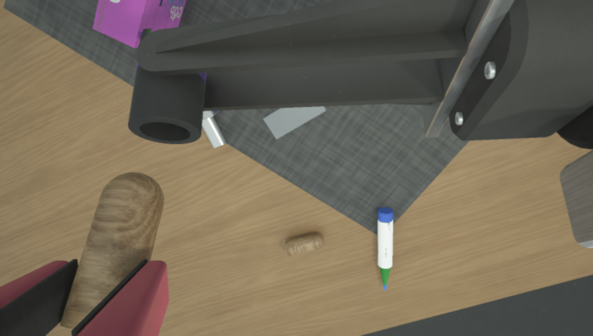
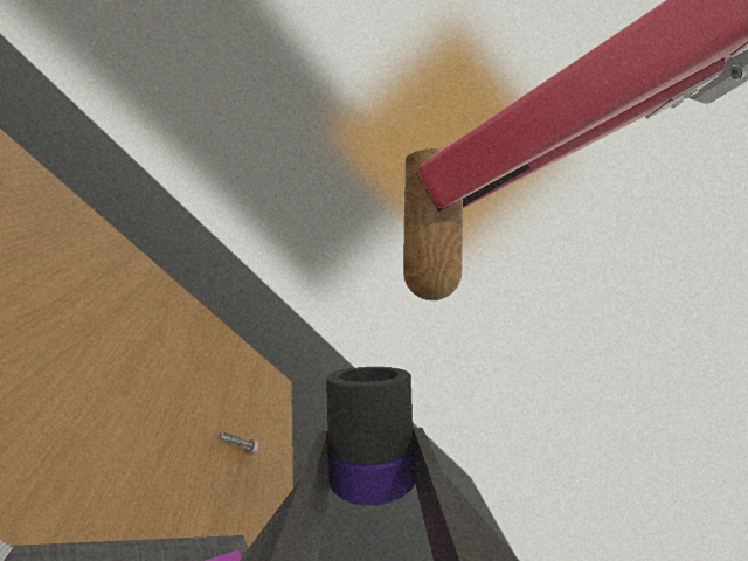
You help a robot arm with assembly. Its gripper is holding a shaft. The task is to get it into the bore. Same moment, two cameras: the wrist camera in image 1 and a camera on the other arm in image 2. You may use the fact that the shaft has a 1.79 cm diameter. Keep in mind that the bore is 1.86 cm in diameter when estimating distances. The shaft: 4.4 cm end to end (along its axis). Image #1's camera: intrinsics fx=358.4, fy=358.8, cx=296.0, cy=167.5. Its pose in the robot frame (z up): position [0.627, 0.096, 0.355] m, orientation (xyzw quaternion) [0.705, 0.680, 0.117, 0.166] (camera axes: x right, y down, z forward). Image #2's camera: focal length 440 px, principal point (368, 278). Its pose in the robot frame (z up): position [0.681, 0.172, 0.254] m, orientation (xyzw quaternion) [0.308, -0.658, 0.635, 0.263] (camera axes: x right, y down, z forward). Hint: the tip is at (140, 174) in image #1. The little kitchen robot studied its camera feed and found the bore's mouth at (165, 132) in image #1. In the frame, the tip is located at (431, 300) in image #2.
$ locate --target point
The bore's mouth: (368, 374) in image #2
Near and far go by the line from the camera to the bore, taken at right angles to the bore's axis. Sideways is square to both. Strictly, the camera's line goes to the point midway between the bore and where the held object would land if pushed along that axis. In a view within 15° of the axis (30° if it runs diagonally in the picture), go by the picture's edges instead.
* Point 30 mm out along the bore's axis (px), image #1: (156, 209)
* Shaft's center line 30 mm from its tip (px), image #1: (112, 273)
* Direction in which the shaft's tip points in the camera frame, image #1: [0.11, -0.93, 0.34]
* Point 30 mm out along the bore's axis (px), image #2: (365, 279)
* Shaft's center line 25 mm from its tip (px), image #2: (433, 219)
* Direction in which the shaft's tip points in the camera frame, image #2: [-0.03, 0.99, -0.10]
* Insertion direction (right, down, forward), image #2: [0.04, 1.00, 0.00]
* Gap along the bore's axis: 0.023 m
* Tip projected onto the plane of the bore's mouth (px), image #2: (434, 376)
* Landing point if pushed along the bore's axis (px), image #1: (149, 107)
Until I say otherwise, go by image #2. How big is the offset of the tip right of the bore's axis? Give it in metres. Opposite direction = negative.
0.020
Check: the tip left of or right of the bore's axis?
Right
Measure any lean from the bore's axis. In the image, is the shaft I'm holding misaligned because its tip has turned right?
No
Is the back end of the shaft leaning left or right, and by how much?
Right, 3°
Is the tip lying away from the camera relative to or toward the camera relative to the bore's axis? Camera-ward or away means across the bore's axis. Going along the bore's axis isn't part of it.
Toward
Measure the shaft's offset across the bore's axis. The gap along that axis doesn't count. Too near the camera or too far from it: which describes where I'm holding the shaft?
Too near the camera.
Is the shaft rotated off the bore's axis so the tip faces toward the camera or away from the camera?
Toward
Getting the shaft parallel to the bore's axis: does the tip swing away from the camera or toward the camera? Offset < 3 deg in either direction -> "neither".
Away
